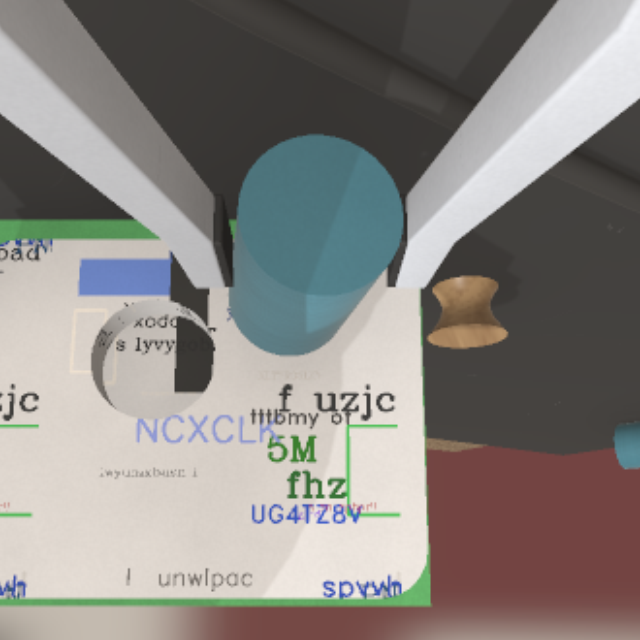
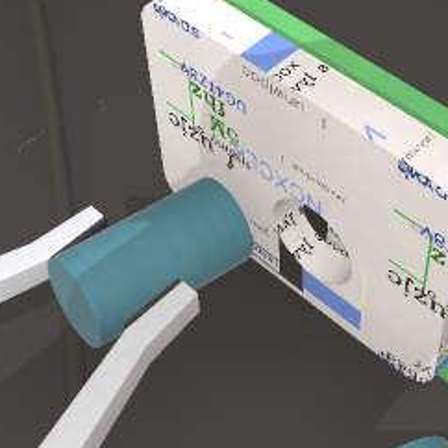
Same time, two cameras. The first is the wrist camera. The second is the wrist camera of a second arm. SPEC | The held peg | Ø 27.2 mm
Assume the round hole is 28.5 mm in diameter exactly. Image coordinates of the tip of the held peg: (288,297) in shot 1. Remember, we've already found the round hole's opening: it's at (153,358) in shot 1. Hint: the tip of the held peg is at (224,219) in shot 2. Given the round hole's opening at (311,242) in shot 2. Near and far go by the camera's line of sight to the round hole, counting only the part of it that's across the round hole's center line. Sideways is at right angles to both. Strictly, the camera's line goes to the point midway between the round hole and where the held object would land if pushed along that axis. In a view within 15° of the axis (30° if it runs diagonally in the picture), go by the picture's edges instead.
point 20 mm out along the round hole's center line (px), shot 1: (133,331)
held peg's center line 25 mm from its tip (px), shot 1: (302,263)
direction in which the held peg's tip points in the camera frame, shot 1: [-0.14, 0.12, 0.98]
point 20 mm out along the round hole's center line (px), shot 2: (260,287)
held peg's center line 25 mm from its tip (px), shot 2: (152,259)
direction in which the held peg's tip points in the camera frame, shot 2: [0.78, -0.41, 0.47]
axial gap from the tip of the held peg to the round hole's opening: 3 mm
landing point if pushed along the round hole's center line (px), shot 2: (232,212)
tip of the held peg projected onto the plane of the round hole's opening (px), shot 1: (288,302)
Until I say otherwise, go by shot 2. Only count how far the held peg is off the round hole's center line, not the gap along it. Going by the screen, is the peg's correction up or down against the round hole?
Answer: The correction is down on the screen.
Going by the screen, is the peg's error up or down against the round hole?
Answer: The error is up on the screen.
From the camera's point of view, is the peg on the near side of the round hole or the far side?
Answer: The far side.
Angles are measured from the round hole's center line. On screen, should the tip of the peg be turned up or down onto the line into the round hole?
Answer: up
